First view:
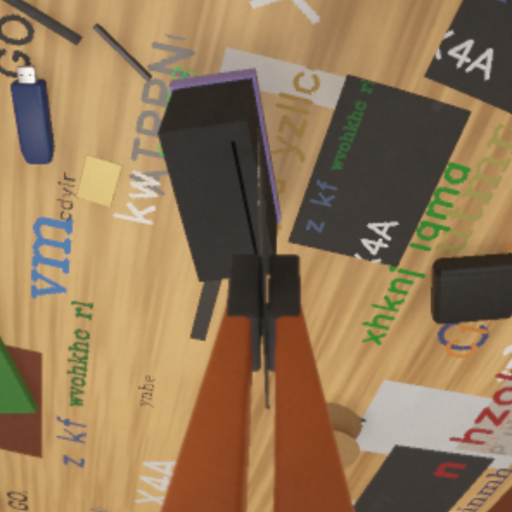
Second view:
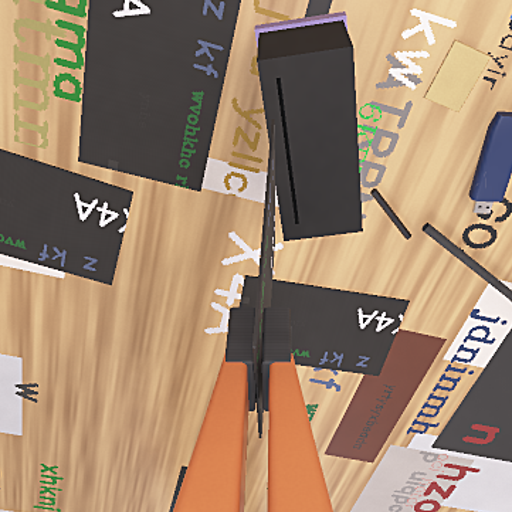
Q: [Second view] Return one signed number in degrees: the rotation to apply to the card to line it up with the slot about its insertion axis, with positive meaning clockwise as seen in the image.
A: -8
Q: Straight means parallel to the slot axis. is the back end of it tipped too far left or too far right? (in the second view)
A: left
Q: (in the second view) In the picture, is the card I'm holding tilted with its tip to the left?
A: No
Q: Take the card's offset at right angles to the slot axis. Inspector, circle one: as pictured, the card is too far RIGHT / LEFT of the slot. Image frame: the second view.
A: Left
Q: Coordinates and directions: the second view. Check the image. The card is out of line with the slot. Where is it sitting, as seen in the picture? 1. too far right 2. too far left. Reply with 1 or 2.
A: 2
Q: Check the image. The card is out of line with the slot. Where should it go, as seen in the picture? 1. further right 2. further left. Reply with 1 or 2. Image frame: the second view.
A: 1
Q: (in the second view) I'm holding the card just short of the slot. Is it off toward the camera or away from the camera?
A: It's off away from the camera.
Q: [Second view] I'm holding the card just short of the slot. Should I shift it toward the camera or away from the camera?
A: I should shift it toward the camera.
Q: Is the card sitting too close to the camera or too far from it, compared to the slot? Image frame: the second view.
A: Too far
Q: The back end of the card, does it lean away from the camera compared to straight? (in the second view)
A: Yes
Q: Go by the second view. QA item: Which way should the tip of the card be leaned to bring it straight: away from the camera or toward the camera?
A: The tip should be leaned 17° away from the camera.
